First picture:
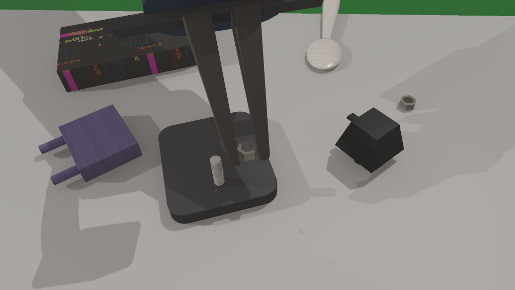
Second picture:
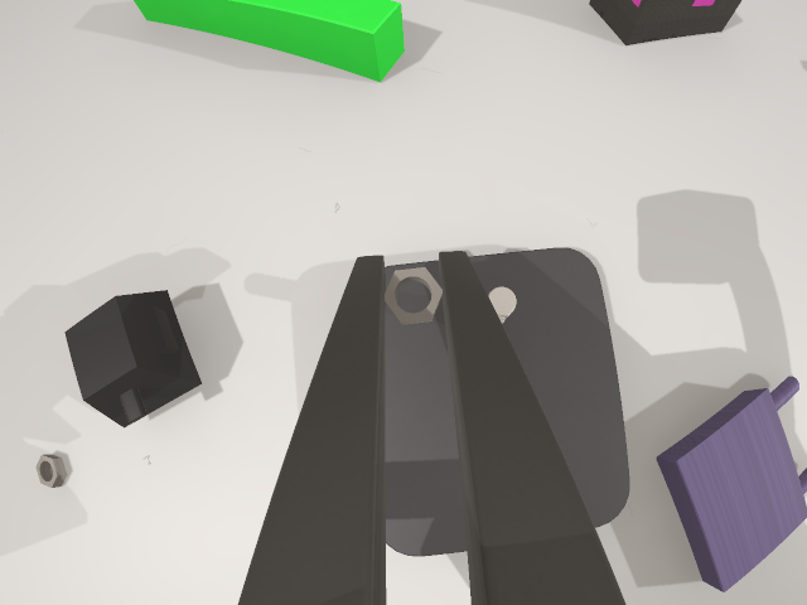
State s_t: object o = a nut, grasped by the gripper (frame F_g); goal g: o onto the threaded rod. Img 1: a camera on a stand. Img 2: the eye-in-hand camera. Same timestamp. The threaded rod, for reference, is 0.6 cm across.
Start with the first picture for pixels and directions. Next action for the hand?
Tilt the nut's upper end 6° closer to the camera, pivoting on its leading end. Shift the nut 1.72 cm left. Then push it straight on.
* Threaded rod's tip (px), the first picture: [215, 159]
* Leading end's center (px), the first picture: [247, 154]
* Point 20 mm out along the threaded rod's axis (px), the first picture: [210, 132]
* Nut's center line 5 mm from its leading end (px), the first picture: [247, 147]
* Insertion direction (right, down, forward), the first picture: [0.04, 0.68, 0.73]
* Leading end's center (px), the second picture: [414, 298]
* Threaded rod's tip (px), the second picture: [502, 300]
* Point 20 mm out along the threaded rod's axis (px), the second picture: [522, 269]
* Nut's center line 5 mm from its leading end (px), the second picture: [413, 294]
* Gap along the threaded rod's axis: 0.07 cm
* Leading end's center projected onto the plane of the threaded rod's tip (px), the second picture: [414, 299]
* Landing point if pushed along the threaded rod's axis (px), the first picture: [247, 155]
